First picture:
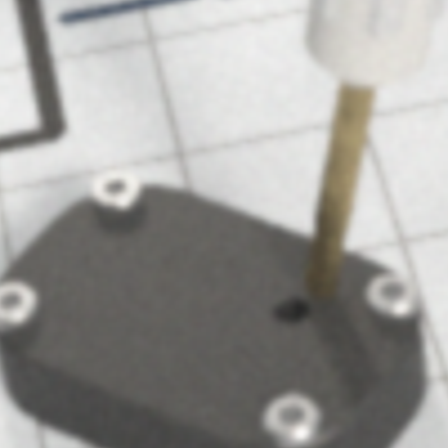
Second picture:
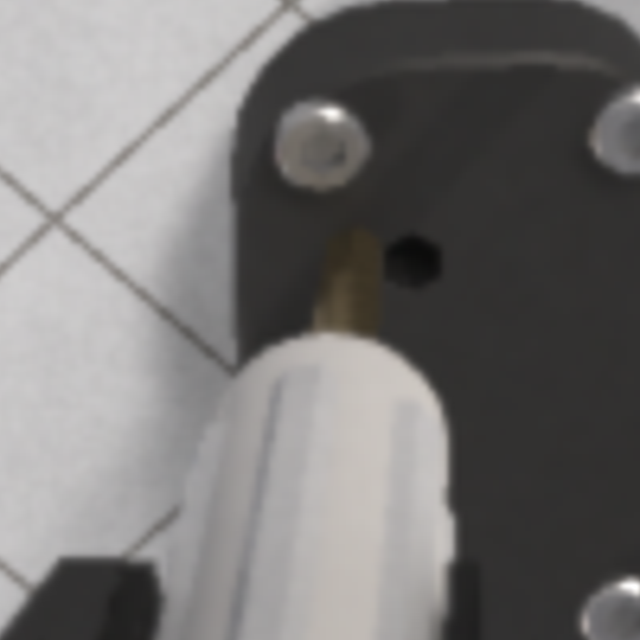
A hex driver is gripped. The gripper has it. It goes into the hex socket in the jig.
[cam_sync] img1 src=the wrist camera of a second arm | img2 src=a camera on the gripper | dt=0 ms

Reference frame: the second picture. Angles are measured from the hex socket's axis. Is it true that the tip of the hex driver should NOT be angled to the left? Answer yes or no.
no

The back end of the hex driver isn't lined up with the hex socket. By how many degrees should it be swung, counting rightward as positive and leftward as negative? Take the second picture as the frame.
+5°

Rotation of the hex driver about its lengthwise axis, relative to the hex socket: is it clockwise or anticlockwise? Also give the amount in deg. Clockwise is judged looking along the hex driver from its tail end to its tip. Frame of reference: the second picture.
Hard to tell from this view: somewhere between 19° clockwise and 9° anticlockwise. A closer look or another angle would help.

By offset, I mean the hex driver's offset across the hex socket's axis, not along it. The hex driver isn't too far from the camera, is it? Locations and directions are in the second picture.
No, it isn't.

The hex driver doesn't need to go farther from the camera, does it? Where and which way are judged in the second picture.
Yes, it does.

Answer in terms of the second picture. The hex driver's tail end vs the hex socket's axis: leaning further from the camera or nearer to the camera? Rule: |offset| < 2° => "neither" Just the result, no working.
Nearer

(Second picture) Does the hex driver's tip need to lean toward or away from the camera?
It needs to lean toward the camera.
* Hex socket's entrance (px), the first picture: (291, 309)
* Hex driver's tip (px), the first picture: (319, 288)
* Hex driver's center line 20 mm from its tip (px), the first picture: (344, 156)
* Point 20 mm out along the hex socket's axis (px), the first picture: (273, 179)
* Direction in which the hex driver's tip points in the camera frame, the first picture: [-0.12, 0.76, 0.63]
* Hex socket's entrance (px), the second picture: (412, 264)
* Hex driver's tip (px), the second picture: (355, 253)
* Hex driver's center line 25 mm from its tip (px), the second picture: (338, 379)
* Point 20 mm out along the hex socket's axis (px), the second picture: (446, 417)
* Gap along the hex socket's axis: 1 mm
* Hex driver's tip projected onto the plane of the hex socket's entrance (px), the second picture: (354, 250)
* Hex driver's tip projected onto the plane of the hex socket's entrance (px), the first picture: (319, 291)

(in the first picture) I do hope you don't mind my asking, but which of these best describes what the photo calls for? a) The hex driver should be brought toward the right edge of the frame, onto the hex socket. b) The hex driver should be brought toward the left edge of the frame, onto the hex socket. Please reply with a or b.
b

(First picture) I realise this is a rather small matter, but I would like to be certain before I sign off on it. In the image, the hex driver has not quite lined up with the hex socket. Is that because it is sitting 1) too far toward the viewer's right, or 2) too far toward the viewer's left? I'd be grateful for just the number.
1
